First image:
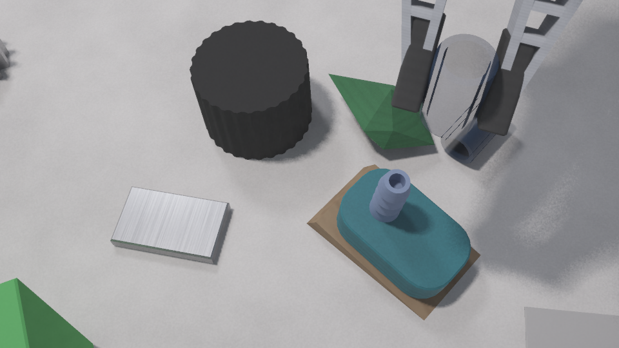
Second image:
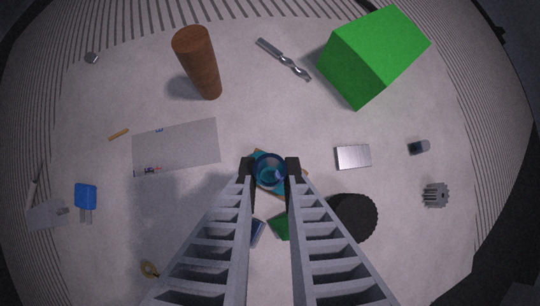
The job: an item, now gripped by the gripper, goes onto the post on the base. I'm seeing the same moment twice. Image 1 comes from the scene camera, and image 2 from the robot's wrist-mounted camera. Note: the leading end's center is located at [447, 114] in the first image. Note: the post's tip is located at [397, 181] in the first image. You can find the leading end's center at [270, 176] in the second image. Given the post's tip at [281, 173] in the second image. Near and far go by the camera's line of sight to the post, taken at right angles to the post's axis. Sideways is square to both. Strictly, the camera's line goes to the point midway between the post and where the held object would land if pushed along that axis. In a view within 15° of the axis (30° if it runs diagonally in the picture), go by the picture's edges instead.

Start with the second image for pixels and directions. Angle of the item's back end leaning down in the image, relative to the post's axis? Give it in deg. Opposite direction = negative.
1
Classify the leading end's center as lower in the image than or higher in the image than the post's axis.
Lower
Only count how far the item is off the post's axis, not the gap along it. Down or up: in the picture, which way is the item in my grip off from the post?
down
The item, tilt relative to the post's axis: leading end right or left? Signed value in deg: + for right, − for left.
-4
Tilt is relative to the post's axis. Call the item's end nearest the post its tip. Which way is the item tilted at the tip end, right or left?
Left
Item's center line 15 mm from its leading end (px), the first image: [458, 83]
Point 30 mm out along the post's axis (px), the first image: [418, 137]
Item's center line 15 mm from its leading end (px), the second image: [270, 172]
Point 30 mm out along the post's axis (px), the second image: [280, 166]
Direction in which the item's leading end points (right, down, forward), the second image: [0.00, 0.23, 0.97]
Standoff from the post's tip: 35.2 mm
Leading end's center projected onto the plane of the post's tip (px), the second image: [273, 182]
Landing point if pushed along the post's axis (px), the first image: [418, 169]
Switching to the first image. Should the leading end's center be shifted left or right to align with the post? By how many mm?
4.3 mm left
